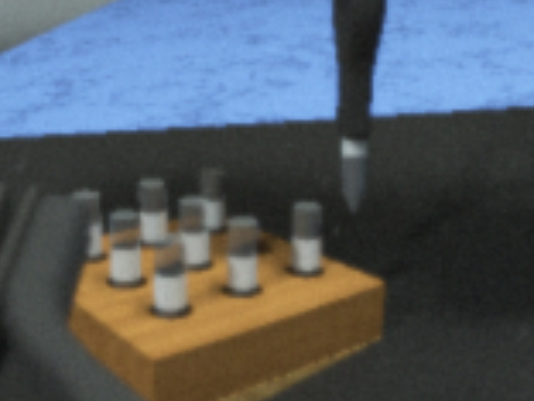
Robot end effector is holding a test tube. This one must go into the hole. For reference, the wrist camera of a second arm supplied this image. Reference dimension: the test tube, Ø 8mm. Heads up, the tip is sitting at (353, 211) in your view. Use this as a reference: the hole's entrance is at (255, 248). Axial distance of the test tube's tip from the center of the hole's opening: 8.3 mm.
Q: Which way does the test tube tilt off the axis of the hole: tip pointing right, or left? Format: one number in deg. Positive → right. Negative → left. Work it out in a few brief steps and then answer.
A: Tip at (353, 211)
20 mm back along its center line: (355, 150)
If it were straight, that would be at (356, 151)
The difference has a component of 0.1 px right
At about 3.11 px/mm, that's 0.1 / 3.11 = 0.0 mm
Its rear end leans asin(0.0 / 20) = 0° that way
=> 0
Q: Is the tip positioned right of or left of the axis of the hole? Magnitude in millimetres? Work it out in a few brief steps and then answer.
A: Tip at (353, 211), hole at (255, 248)
Gap along the axis ≈ 8.3 mm
Pushed straight in, it lands at (352, 236)
Its miss has a component of 96.4 px right
Scale that way ≈ 3.16 px/mm
Offset = 96.4 / 3.16 = 30.5 mm
=> Right, 30.5 mm
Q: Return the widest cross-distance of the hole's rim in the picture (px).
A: 38 px
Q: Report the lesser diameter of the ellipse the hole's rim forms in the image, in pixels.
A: 13 px
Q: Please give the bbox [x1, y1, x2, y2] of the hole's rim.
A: [236, 242, 275, 255]
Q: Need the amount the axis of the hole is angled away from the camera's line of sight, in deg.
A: 70°
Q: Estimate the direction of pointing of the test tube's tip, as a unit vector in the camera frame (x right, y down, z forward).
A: [-0.04, 0.98, -0.18]
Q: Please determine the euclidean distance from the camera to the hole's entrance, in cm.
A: 25.7 cm
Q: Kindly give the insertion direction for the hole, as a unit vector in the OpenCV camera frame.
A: [-0.01, 0.98, 0.18]
